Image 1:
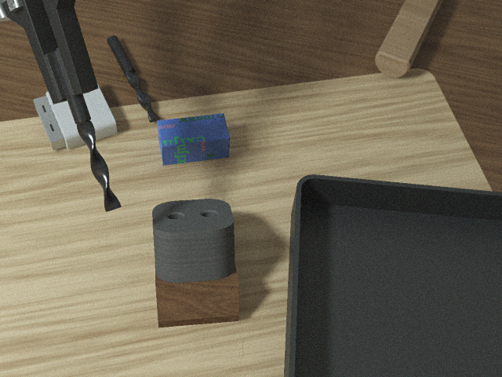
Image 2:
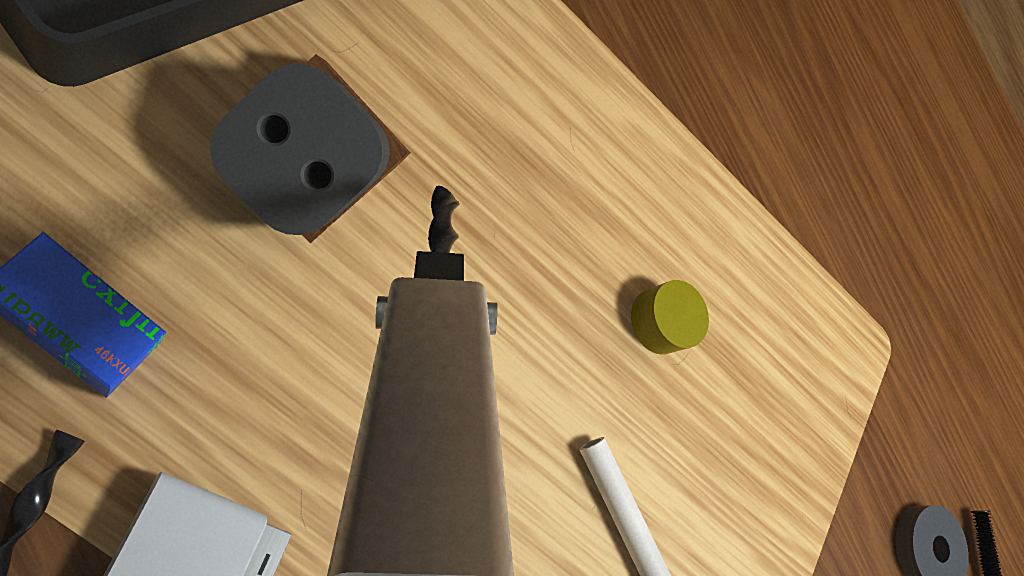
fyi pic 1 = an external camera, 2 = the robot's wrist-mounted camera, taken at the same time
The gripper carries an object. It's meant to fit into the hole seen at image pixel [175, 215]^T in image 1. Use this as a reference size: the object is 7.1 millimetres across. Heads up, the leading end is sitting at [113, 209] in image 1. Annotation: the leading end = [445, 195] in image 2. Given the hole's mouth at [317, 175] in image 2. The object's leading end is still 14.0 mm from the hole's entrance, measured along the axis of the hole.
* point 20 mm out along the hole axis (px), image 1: [172, 175]
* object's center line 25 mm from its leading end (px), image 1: [94, 154]
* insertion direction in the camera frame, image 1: [0.02, 0.94, 0.35]
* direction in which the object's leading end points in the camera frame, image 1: [0.30, 0.95, 0.12]
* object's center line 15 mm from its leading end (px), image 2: [444, 222]
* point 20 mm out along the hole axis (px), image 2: [303, 177]
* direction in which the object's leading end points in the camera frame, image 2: [-0.05, -0.51, 0.86]
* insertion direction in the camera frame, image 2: [-0.07, -0.17, 0.98]
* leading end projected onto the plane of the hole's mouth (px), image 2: [446, 192]
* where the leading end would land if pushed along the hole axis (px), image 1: [116, 238]

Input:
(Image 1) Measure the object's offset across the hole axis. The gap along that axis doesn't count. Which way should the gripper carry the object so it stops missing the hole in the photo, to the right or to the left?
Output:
It should carry it to the right.

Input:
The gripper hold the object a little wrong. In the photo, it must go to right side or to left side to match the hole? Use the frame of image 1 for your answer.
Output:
Right side

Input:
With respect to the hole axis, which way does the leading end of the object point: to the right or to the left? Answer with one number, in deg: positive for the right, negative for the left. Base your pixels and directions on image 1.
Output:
14

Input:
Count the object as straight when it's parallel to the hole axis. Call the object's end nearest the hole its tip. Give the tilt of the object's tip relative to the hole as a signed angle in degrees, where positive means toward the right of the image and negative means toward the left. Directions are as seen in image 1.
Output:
+14°

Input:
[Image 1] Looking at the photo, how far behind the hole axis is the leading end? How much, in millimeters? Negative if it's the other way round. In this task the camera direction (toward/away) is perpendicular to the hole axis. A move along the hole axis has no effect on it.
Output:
-21

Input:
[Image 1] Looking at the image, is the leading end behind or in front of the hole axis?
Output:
in front

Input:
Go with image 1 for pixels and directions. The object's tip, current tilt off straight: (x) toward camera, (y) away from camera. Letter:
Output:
x
